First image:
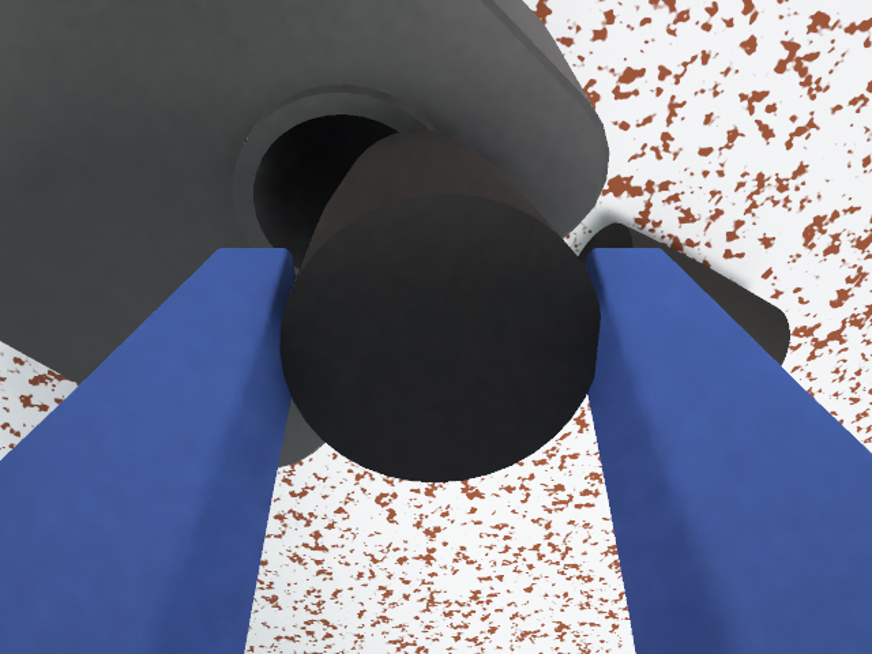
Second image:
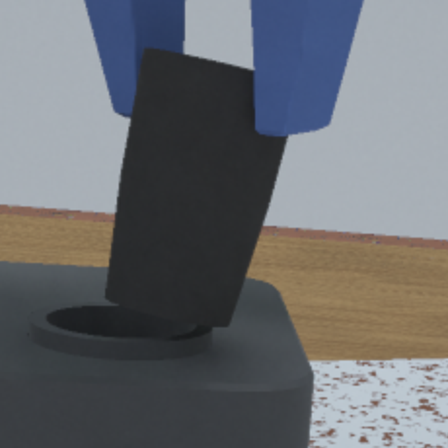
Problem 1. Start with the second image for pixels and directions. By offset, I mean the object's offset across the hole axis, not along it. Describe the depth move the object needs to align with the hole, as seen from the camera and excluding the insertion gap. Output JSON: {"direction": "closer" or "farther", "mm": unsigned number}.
{"direction": "farther", "mm": 6.0}
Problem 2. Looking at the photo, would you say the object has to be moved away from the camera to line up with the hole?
Yes
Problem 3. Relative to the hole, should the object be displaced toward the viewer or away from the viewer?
Away from the viewer
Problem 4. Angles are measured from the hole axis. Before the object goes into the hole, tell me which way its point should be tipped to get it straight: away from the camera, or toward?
Away
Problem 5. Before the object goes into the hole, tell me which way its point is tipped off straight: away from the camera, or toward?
Toward
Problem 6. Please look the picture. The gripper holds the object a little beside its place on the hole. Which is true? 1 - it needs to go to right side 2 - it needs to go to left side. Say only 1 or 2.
2
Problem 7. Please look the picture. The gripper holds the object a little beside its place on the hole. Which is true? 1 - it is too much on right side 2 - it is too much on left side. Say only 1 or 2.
1
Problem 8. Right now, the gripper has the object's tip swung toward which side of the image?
Left
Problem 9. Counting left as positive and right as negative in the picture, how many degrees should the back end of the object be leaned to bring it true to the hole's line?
9°
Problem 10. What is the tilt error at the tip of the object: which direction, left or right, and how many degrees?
Left, 9°
